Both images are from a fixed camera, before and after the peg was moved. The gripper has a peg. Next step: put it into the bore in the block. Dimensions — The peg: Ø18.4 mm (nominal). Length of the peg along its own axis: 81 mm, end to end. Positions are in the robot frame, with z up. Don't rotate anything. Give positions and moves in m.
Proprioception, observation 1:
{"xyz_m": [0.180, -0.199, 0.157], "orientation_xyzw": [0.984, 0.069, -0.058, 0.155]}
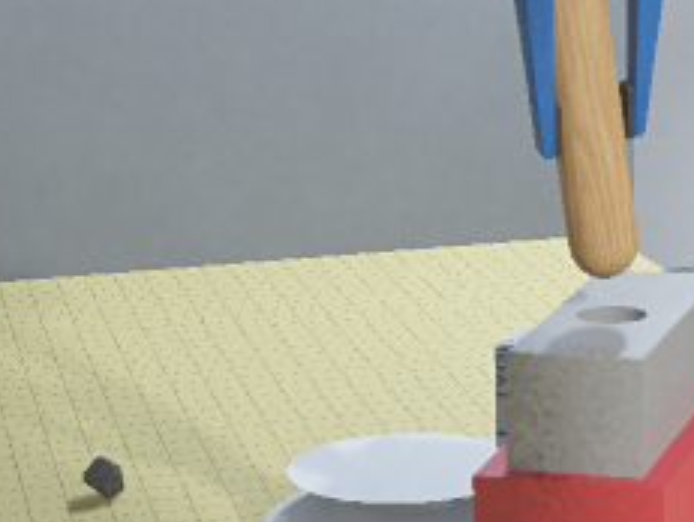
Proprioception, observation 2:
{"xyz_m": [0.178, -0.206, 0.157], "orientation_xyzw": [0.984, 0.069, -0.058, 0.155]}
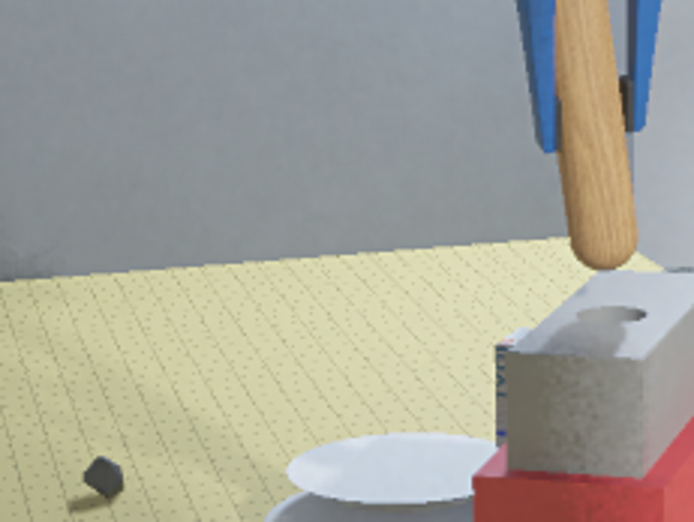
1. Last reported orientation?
[0.984, 0.069, -0.058, 0.155]
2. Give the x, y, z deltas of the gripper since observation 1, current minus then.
[-0.002, -0.007, 0.000]
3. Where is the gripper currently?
[0.178, -0.206, 0.157]
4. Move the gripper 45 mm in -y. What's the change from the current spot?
[0.000, -0.045, 0.000]
